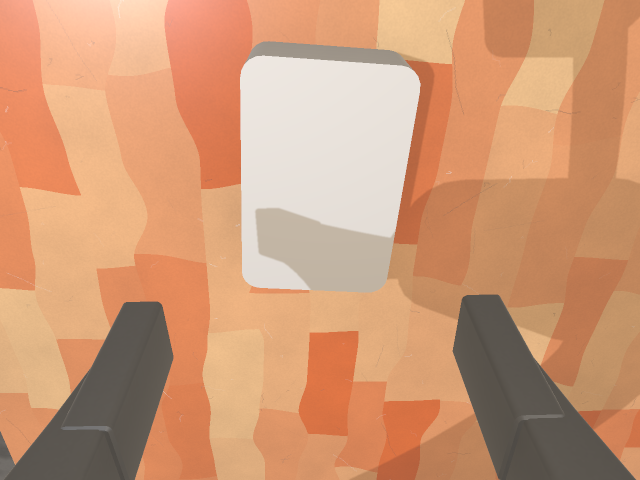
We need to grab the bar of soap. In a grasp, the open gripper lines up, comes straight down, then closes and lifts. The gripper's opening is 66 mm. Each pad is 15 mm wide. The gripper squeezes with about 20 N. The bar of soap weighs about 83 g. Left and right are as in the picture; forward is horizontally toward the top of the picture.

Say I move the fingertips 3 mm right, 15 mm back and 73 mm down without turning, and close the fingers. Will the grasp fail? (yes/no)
no

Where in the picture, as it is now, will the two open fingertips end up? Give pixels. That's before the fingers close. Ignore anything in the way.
[230, 227] and [407, 224]

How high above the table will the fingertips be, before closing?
12 mm

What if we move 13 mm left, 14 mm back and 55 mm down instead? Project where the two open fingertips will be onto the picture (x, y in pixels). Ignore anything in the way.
[176, 253] and [370, 250]

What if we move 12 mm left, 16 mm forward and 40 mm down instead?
[149, 190] and [383, 187]

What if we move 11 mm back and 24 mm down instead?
[194, 302] and [428, 297]

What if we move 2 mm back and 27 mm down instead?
[193, 271] and [430, 266]

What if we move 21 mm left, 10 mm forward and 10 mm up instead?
[42, 330] and [372, 323]

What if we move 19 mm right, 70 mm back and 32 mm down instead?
[273, 419] and [456, 415]

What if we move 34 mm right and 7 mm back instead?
[318, 351] and [594, 345]

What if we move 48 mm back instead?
[196, 461] and [432, 455]
